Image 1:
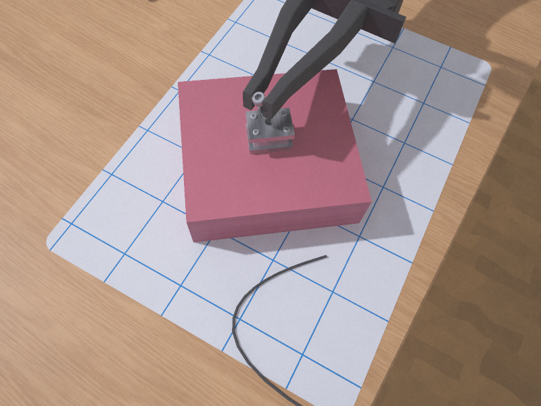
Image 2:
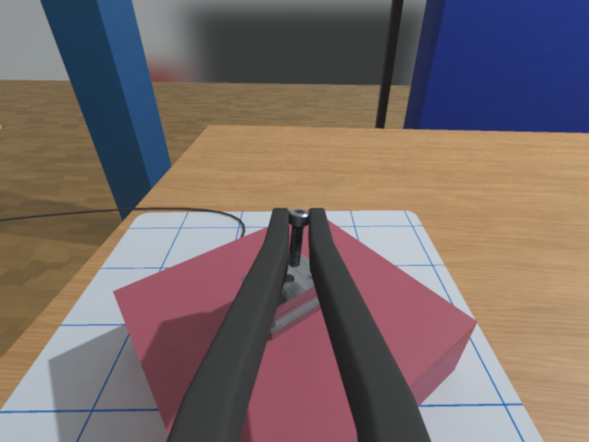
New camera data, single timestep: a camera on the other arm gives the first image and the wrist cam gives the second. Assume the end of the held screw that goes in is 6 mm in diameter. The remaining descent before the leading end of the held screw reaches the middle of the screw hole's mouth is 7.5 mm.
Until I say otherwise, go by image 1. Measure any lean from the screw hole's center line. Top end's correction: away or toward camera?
away
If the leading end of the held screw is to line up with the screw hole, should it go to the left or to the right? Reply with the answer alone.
right
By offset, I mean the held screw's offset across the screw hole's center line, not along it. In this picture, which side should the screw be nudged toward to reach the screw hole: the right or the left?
It should be nudged toward the right.
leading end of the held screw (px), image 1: [264, 115]
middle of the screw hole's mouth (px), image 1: [268, 121]
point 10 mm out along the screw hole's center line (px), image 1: [269, 113]
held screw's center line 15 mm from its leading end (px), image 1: [261, 105]
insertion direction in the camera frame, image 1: [-0.04, 0.43, 0.90]
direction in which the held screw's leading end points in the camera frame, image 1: [0.16, 0.29, 0.94]
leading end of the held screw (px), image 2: [293, 264]
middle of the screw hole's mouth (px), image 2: [287, 278]
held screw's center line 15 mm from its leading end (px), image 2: [296, 235]
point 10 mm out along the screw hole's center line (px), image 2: [287, 263]
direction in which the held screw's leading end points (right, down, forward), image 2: [-0.10, 0.93, 0.37]
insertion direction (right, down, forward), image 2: [0.00, 0.82, 0.57]
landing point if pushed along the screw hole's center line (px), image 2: [293, 276]
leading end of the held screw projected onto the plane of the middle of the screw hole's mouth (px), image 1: [264, 121]
